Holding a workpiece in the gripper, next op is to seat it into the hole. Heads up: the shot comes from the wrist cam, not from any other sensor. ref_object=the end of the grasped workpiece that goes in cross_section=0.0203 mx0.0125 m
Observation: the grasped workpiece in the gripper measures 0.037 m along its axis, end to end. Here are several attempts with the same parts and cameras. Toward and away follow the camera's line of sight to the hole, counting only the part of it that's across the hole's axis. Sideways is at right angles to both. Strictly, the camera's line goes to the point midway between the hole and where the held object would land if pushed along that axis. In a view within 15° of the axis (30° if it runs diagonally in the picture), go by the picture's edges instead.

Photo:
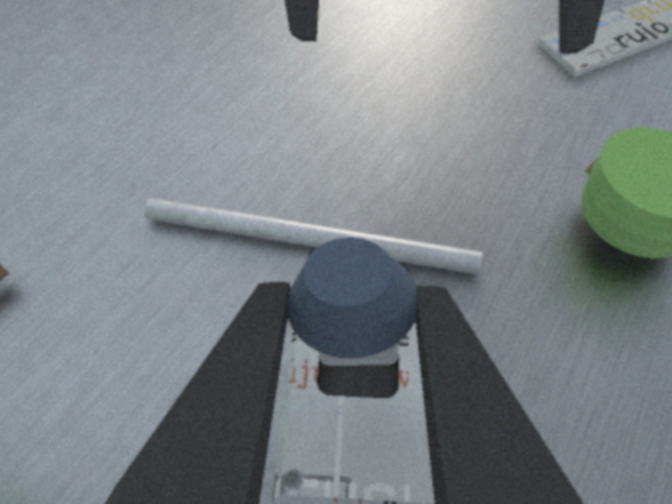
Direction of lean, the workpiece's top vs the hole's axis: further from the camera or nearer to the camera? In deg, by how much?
0 degrees
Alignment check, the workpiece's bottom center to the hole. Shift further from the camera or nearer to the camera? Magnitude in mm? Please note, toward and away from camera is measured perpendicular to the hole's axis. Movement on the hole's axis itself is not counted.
Further, 2.5 mm
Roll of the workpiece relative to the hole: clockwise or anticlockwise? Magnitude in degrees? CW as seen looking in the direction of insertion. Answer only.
Anticlockwise, 2 degrees
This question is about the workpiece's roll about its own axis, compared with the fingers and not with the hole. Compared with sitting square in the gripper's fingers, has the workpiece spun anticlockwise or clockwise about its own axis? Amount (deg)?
0 degrees
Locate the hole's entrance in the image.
[358, 369]
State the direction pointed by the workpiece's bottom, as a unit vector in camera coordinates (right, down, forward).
[0.07, 0.66, 0.75]

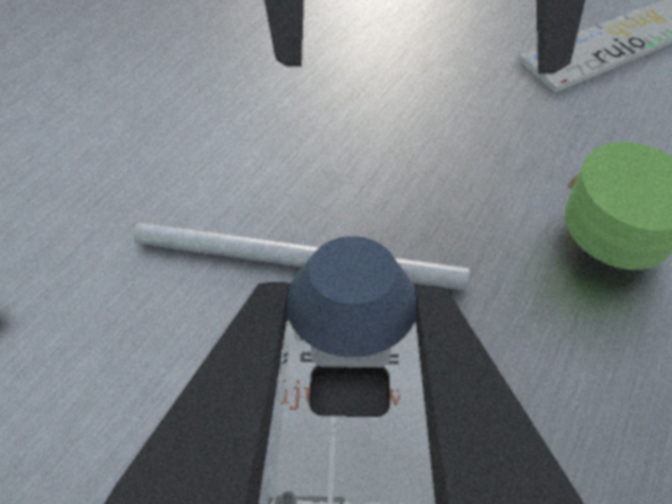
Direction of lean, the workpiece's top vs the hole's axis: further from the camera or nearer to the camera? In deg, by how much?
0 degrees
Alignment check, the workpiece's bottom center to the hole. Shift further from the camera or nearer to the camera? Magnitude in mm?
0.0 mm
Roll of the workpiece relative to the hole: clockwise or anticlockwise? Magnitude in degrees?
0 degrees
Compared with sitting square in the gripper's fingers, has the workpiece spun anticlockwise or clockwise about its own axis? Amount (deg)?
0 degrees
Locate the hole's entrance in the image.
[349, 389]
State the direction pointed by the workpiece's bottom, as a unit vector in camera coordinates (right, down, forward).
[-0.02, 0.67, 0.74]

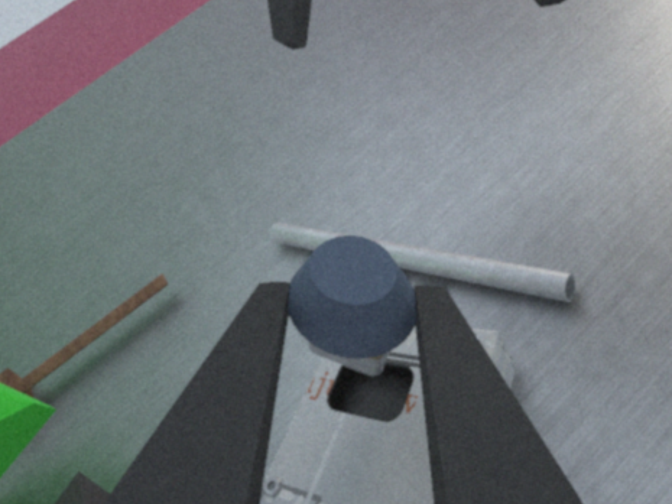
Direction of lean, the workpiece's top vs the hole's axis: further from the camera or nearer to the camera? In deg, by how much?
Nearer, 23 degrees
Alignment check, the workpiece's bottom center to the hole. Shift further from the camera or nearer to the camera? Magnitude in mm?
Nearer, 3.2 mm
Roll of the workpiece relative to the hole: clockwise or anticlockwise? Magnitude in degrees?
Anticlockwise, 1 degree
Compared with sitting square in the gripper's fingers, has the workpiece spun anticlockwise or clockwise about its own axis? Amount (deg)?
Clockwise, 21 degrees
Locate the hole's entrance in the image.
[369, 387]
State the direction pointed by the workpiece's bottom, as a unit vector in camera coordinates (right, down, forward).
[-0.02, 0.67, 0.74]

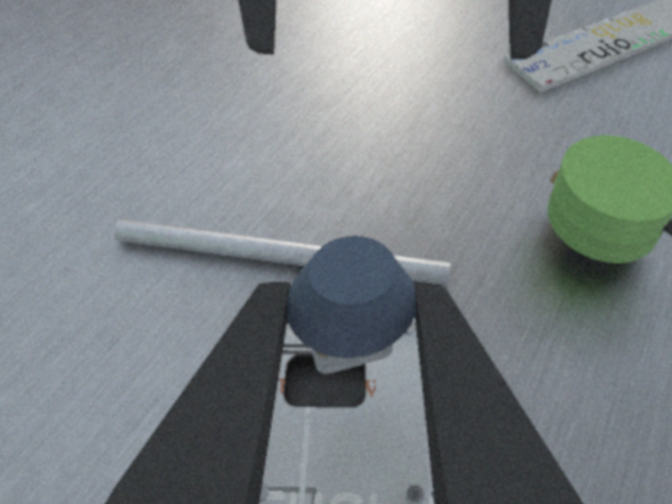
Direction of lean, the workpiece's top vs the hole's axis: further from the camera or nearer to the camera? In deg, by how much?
Nearer, 2 degrees
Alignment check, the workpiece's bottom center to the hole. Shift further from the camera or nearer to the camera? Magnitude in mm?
Further, 2.2 mm
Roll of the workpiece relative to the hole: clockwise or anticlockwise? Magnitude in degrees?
Anticlockwise, 17 degrees
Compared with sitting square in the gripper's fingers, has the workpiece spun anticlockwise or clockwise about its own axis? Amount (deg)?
Anticlockwise, 17 degrees
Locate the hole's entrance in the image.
[325, 380]
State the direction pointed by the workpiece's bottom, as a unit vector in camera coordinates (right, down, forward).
[-0.02, 0.67, 0.74]

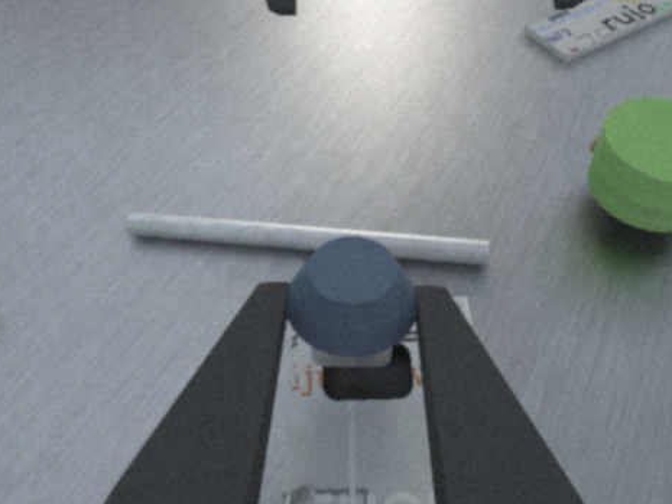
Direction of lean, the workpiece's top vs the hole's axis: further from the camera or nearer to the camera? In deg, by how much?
Nearer, 2 degrees
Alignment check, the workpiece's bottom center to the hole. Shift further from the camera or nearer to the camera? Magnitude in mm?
Nearer, 3.6 mm
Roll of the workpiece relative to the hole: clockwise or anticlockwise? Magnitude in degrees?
Clockwise, 1 degree
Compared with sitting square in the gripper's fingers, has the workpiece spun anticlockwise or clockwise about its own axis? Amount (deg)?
Anticlockwise, 1 degree
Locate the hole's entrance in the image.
[367, 370]
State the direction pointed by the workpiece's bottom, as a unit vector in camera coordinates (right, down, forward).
[-0.02, 0.67, 0.74]

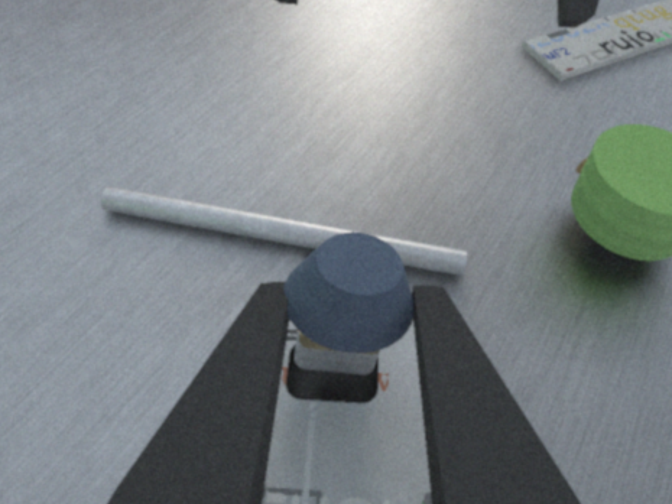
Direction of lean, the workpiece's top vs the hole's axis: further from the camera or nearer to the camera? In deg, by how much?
Further, 4 degrees
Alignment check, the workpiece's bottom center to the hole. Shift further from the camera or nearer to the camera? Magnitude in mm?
Nearer, 2.8 mm
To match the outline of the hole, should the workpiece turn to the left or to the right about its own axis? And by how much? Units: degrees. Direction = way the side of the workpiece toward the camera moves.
Left, 1 degree
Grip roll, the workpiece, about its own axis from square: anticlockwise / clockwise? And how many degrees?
Anticlockwise, 1 degree
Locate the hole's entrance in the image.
[333, 371]
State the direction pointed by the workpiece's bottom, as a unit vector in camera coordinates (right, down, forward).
[-0.18, 0.73, 0.66]

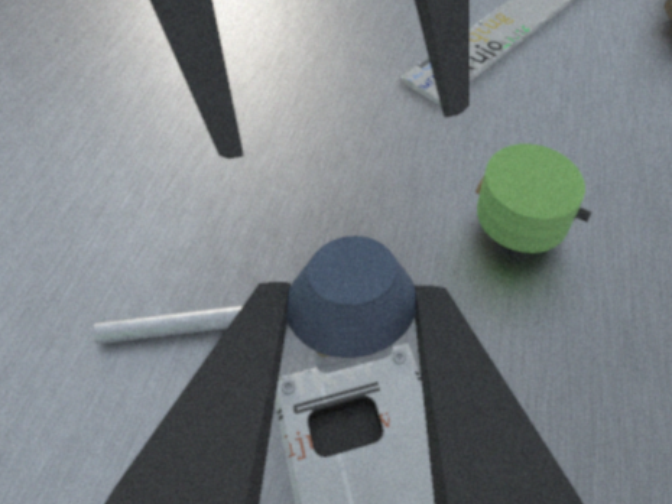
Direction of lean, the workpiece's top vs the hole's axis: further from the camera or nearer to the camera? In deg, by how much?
0 degrees
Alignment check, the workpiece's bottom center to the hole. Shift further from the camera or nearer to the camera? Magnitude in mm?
Further, 0.1 mm
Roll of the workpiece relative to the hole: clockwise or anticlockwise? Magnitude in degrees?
0 degrees
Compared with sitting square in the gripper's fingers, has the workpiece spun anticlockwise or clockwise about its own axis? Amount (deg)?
Anticlockwise, 17 degrees
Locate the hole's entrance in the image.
[345, 425]
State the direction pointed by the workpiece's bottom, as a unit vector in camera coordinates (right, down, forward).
[-0.02, 0.67, 0.74]

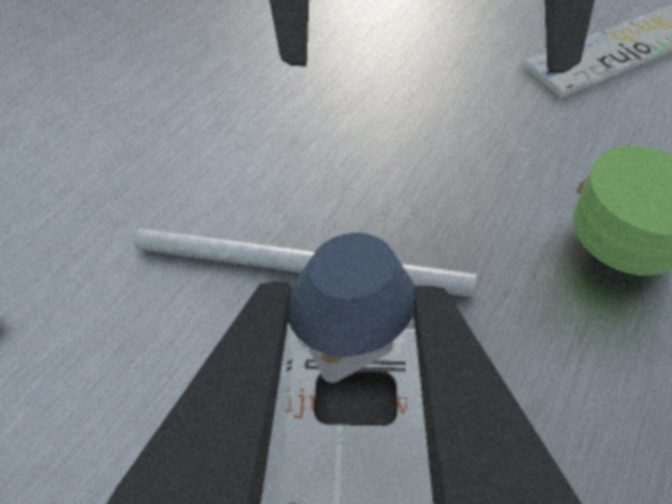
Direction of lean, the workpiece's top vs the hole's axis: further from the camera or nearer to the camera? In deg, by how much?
Further, 2 degrees
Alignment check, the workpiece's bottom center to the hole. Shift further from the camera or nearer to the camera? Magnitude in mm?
Nearer, 1.8 mm
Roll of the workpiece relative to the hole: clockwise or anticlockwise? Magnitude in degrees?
Anticlockwise, 31 degrees
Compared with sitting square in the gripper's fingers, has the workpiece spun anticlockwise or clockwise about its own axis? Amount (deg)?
Anticlockwise, 31 degrees
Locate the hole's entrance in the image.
[355, 397]
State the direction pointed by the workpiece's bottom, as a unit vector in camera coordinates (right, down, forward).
[-0.01, 0.72, 0.69]
